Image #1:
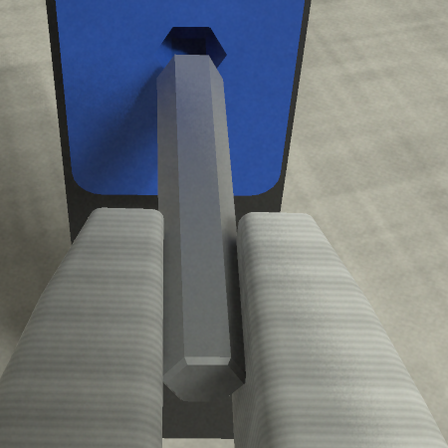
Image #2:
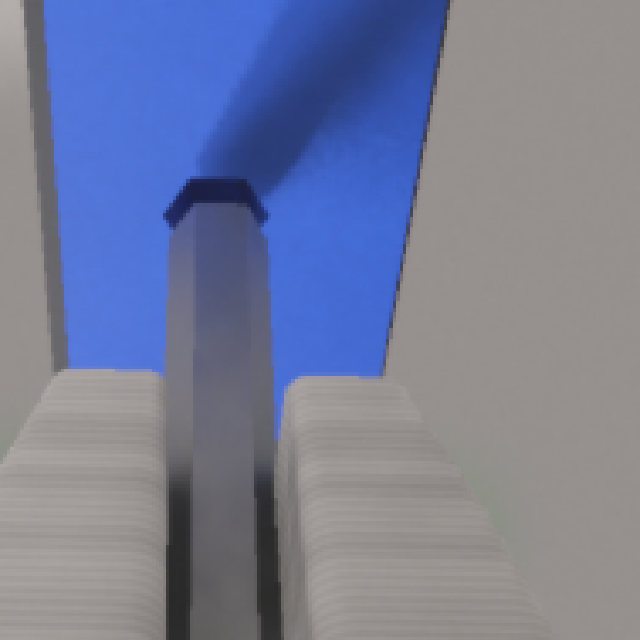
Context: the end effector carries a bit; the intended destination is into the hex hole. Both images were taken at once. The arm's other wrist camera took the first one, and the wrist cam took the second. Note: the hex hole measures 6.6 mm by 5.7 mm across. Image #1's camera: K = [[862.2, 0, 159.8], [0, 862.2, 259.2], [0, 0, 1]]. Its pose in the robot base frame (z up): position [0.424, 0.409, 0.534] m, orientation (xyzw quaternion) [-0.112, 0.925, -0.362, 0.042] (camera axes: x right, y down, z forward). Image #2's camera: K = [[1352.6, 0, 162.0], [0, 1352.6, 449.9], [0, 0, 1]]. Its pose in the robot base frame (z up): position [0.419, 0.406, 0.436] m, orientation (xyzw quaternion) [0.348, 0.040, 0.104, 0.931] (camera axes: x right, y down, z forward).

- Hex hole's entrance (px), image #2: (215, 216)
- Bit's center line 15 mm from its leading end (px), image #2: (219, 413)
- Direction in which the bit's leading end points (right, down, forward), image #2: [0.02, -0.73, 0.68]
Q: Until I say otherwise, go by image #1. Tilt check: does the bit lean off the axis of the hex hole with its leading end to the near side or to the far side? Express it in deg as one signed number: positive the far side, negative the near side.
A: -2
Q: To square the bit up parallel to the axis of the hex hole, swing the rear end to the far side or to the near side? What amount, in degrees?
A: 2° to the near side
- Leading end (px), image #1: (189, 76)
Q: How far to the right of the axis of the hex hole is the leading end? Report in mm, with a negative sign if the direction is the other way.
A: 0
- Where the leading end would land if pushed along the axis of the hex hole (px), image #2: (217, 208)
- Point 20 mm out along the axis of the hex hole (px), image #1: (194, 207)
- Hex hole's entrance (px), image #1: (190, 54)
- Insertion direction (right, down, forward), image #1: [0.01, -0.73, 0.68]
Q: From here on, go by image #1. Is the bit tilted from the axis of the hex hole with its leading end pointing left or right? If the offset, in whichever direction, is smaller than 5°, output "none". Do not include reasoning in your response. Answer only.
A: none
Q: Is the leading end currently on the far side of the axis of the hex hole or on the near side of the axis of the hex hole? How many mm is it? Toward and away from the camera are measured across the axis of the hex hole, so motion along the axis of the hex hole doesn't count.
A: 1 mm to the far side
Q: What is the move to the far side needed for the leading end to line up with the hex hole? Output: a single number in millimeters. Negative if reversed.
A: -1
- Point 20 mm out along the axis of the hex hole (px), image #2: (222, 464)
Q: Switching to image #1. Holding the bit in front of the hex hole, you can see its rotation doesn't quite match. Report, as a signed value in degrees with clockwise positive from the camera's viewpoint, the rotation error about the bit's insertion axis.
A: +2 degrees
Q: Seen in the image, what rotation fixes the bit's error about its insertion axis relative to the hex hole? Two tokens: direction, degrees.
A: anticlockwise 2
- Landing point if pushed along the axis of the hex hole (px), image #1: (189, 60)
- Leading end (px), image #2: (218, 234)
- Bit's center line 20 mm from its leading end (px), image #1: (198, 243)
